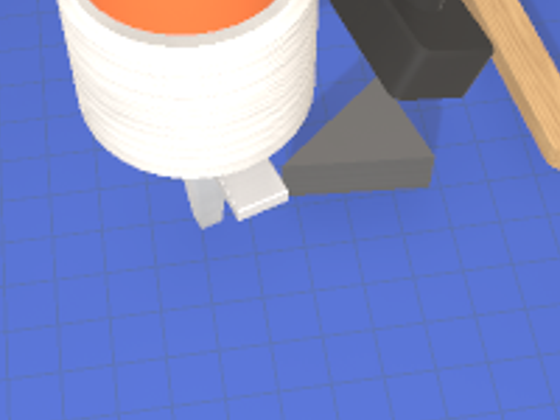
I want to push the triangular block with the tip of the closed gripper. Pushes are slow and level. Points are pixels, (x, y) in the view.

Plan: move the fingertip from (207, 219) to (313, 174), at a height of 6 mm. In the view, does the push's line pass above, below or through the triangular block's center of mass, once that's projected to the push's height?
Through it

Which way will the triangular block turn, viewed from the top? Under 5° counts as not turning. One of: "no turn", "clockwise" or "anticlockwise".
no turn
